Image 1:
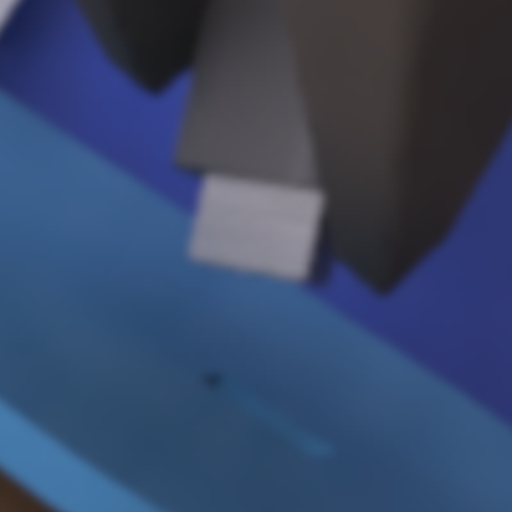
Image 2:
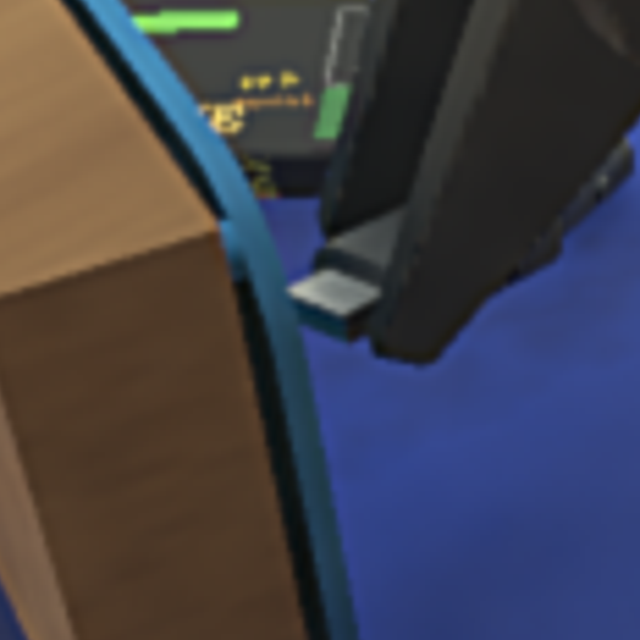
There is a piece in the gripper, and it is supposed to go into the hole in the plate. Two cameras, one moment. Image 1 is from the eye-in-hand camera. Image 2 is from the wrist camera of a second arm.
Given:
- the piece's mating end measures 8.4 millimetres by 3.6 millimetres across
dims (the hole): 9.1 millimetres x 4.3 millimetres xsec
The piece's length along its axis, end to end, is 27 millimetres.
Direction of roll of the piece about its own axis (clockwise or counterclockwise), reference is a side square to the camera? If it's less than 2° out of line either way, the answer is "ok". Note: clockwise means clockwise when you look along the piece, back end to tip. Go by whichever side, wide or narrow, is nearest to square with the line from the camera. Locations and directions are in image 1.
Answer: clockwise

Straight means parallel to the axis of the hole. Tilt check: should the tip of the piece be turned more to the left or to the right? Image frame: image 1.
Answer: left

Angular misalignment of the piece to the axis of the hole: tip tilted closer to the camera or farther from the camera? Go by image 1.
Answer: closer

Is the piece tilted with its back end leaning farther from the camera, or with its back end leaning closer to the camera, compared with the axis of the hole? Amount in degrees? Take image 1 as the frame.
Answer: 13° farther

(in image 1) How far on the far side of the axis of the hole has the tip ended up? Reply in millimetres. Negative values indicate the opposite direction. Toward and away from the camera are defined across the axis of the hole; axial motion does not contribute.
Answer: 1

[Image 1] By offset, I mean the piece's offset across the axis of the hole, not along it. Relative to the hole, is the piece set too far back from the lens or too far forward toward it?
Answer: Too far back from the lens, 1 mm.
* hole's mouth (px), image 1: [267, 414]
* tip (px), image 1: [258, 273]
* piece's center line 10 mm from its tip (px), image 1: [291, 119]
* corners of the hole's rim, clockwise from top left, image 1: [196, 376], [223, 374], [336, 451], [313, 457]
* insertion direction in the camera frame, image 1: [-0.48, 0.86, 0.16]
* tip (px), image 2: [317, 318]
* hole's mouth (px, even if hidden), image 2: [264, 371]
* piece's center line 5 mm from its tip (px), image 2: [356, 298]
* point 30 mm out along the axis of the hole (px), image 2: [551, 274]
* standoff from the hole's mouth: 7 mm
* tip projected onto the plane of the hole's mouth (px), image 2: [244, 341]
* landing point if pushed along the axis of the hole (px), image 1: [202, 370]

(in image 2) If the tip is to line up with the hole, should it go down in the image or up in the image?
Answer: down

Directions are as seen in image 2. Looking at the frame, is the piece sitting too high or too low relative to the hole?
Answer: Too high
